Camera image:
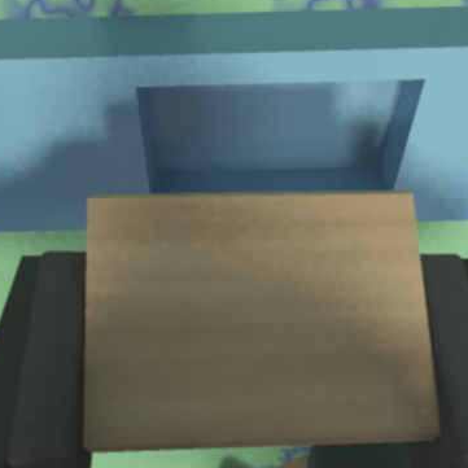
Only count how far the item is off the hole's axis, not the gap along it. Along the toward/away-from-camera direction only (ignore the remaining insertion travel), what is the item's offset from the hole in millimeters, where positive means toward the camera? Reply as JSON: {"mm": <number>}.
{"mm": 3.9}
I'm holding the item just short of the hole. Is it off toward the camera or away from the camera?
It's off toward the camera.
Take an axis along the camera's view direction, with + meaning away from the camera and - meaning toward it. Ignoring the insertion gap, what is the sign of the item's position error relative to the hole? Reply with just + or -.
-
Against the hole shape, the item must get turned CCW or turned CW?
CCW
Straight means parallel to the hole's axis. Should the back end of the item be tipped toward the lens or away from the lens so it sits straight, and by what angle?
Toward the lens, 27.7°
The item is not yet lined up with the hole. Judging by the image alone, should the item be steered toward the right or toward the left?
Toward the right
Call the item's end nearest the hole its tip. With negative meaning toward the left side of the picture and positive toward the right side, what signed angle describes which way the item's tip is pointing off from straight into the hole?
+2.8°
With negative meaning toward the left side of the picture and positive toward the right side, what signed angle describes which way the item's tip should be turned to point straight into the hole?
-2.8°
